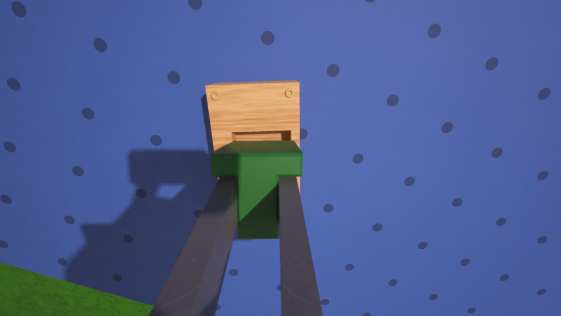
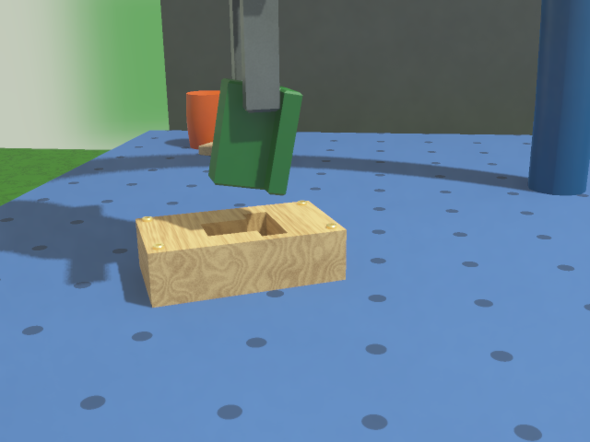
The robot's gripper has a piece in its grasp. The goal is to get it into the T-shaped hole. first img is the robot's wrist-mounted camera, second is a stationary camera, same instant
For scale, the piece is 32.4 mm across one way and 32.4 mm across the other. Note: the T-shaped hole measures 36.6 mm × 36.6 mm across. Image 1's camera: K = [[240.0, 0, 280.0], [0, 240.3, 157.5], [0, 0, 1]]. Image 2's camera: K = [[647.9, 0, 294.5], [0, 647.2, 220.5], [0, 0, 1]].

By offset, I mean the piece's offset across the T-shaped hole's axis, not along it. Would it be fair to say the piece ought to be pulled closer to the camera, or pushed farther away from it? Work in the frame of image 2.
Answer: pushed
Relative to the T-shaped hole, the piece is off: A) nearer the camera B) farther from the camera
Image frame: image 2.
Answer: A
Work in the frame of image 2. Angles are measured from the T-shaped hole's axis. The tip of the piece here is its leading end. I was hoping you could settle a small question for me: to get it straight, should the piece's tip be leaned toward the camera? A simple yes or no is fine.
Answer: No
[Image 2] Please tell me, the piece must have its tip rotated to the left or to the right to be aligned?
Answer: To the right.
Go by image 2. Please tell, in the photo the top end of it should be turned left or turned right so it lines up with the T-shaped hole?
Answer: left
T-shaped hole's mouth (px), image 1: [262, 159]
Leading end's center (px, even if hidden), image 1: [264, 169]
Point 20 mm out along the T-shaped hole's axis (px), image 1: [261, 171]
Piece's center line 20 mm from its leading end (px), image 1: [262, 178]
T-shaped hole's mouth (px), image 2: [240, 225]
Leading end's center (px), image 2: [243, 184]
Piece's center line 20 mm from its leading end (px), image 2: [250, 143]
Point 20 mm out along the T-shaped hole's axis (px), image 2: [239, 186]
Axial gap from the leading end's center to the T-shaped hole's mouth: 21.2 mm
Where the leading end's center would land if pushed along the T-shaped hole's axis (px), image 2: [245, 226]
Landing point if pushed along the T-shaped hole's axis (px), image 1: [265, 156]
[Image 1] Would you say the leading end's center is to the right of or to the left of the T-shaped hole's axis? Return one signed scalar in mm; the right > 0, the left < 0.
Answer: 1.6
